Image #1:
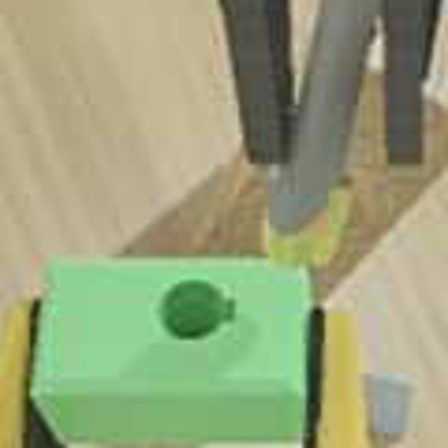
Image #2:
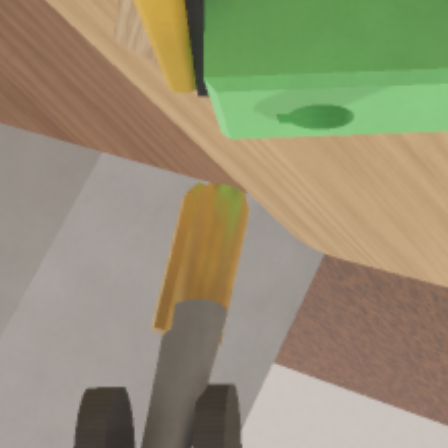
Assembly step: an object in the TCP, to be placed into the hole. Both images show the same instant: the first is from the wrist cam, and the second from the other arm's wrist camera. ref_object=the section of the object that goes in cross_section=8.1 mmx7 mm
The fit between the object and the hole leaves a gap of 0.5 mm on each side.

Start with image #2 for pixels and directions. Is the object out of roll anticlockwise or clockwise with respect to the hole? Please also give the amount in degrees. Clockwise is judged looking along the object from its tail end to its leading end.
Clockwise, 23°

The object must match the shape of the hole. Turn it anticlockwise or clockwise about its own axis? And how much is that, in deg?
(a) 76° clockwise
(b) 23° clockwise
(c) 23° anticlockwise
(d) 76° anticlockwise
c

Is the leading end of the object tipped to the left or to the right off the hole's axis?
Right

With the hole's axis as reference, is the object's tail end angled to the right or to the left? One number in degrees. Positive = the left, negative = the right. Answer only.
12

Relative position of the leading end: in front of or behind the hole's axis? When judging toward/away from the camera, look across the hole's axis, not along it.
Behind

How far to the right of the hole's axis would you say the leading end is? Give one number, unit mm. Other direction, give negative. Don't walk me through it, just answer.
-11.5

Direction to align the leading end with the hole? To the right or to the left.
Right

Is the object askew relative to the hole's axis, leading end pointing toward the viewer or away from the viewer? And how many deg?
Away, 2°

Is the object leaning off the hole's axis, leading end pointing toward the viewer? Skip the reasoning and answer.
No

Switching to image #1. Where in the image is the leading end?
[290, 247]

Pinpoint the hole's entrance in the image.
[191, 309]

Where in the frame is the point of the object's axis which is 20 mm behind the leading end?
[313, 156]

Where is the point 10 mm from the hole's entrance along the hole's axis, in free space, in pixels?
[178, 267]

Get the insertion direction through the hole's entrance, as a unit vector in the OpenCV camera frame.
[0.01, 0.43, 0.90]

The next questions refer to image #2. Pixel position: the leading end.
[224, 192]

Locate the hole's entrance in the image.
[321, 117]

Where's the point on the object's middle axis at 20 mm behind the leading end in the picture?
[186, 355]

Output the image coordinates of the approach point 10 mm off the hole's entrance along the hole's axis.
[322, 197]

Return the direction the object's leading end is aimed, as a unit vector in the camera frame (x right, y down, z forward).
[0.18, -0.89, 0.42]

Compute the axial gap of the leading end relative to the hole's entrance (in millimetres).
7.6 mm

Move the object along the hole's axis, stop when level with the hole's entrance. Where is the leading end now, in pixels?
[224, 132]

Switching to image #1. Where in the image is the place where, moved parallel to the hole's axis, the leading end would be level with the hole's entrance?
[296, 279]

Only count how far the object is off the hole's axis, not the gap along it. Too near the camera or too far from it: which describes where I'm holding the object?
Too far from it.

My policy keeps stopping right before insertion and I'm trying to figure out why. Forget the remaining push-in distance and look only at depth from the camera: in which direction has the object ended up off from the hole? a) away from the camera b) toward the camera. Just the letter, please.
a

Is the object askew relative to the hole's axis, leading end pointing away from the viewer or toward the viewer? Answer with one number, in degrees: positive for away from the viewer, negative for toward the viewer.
6

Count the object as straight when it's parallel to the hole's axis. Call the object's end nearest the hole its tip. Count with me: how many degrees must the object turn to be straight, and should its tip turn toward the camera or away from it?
6 degrees, toward the camera.
